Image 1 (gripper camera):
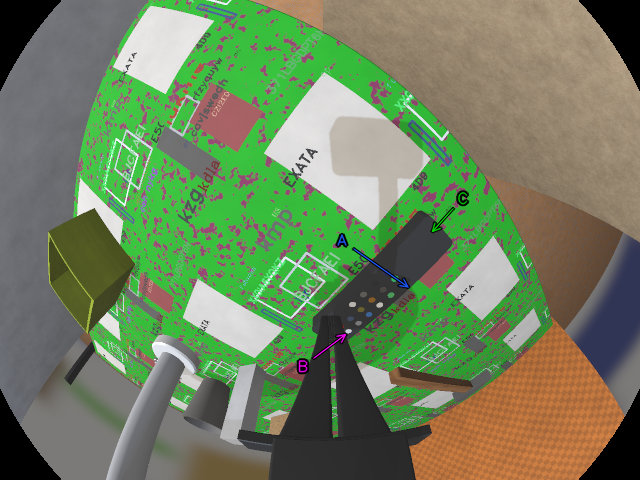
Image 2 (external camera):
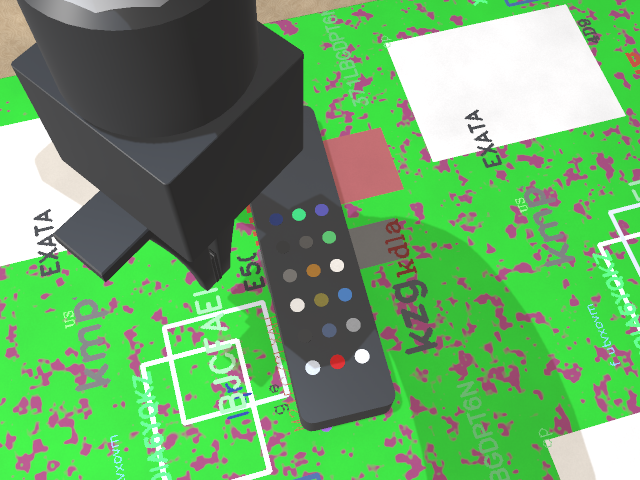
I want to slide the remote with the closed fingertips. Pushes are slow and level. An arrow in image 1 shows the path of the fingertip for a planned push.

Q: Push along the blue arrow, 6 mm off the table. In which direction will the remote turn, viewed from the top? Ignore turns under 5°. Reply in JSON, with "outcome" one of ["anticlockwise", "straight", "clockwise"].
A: {"outcome": "clockwise"}
